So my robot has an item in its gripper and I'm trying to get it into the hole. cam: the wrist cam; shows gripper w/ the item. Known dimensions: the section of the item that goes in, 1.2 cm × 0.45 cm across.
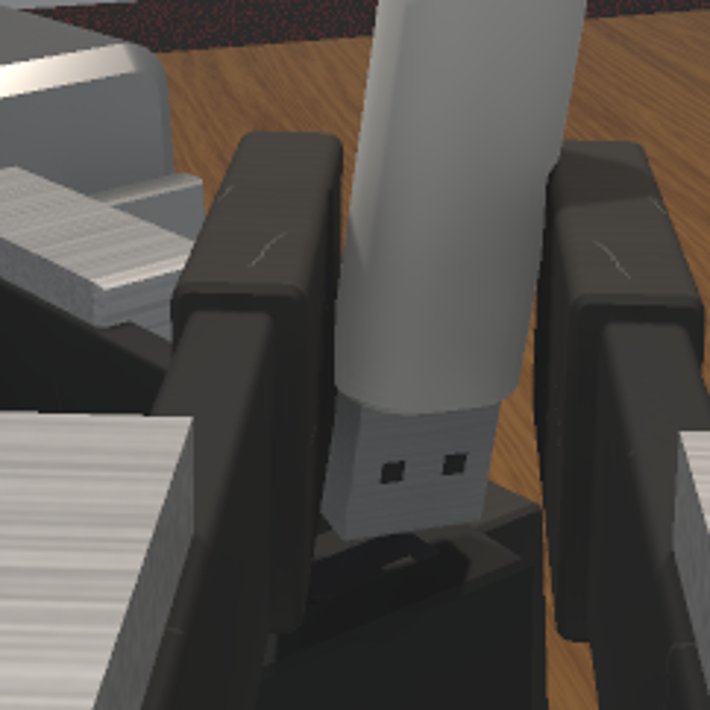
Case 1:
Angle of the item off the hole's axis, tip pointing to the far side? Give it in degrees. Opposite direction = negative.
+2
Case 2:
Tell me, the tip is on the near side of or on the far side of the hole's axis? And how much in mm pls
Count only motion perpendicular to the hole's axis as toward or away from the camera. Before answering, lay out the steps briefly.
Tip at [400, 517], hole at [358, 565]
Gap along the axis ≈ 3.5 mm
Pushed straight in, it lands at [400, 557]
Its miss has a component of 7.8 px to the far side
Scale that way ≈ 6.65 px/mm
Offset = 7.8 / 6.65 = 1.2 mm
Final answer: 1.2 mm to the far side
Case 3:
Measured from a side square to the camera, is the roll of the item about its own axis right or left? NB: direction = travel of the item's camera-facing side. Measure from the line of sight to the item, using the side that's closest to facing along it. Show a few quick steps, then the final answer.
Across its tip, its midline runs from [330, 527] to [468, 507]
Square to the camera, that would run from [324, 505] to [477, 529]
So it's rolled about 31° right
Final answer: right
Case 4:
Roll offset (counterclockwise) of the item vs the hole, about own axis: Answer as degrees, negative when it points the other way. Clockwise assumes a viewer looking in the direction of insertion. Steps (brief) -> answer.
Across its tip, its midline runs from [330, 527] to [468, 507]
Matched to the hole, that would run from [337, 535] to [460, 500]
So it's rolled about 11° clockwise
Final answer: -11
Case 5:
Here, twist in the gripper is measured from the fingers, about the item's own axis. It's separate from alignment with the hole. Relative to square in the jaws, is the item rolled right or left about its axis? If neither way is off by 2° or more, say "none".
right
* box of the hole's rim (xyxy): [271, 527, 442, 606]
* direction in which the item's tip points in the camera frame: [-0.14, 0.93, 0.35]
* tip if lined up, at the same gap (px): [357, 525]
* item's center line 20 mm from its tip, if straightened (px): [399, 278]
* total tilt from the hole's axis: 8°
